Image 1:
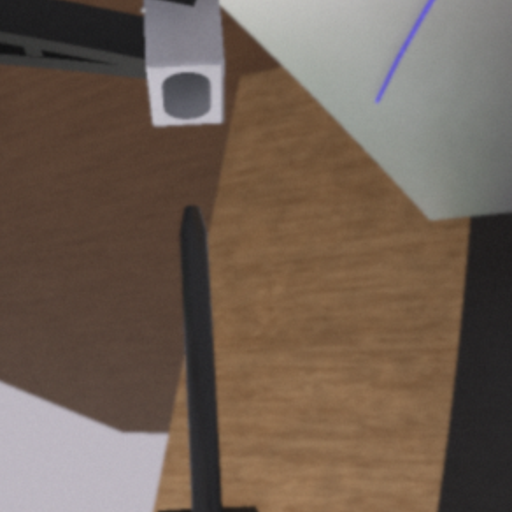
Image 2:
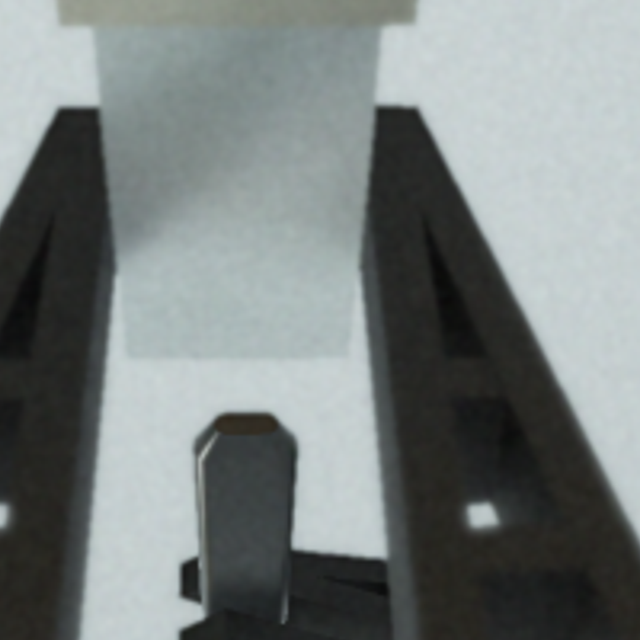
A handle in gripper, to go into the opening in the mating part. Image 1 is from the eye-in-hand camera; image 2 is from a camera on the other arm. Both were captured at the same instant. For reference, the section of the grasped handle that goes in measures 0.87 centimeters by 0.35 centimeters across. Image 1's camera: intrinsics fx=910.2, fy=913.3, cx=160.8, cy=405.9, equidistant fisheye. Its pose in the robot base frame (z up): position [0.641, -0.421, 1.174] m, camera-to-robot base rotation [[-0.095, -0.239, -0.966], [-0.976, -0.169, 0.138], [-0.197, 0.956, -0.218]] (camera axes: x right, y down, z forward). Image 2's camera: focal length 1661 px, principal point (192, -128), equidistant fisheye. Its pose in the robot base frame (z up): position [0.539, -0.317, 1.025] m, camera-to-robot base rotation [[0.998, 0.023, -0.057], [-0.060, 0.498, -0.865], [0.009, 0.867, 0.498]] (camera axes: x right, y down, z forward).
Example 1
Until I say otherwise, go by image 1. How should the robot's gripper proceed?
It's lined up and straight, so push it straight in.
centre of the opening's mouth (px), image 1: (186, 96)
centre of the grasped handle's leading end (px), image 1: (192, 214)
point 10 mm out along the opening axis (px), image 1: (190, 160)
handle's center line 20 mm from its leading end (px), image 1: (200, 366)
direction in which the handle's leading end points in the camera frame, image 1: [-0.04, -0.97, 0.25]
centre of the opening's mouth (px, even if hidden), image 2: (237, 301)
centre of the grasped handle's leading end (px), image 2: (245, 422)
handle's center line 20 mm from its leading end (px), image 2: (245, 524)
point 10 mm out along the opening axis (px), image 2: (237, 371)
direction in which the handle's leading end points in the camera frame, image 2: [-0.02, -0.73, -0.69]
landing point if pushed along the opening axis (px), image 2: (246, 302)
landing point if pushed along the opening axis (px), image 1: (185, 94)
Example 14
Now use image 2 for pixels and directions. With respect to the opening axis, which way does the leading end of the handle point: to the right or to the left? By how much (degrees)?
0.1° left
